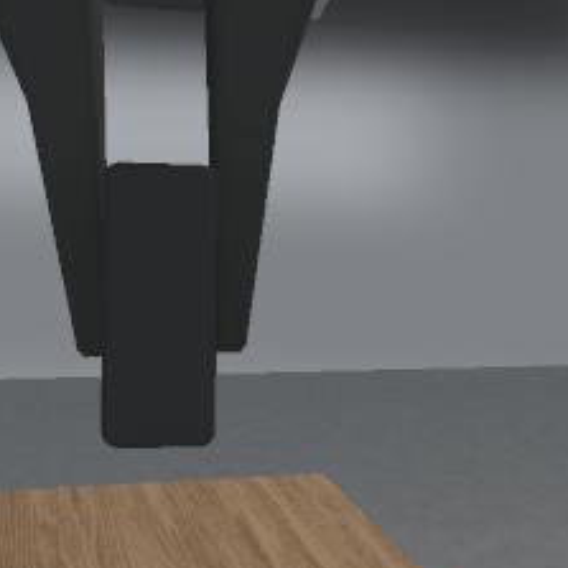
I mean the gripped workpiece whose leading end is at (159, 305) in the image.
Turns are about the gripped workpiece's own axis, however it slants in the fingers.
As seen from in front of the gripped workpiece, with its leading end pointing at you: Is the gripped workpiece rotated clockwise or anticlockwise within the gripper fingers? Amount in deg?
2 degrees clockwise
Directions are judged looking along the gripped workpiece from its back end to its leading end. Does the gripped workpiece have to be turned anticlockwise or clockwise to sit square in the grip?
clockwise
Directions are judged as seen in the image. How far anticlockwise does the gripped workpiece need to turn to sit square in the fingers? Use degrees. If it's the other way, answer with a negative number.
2
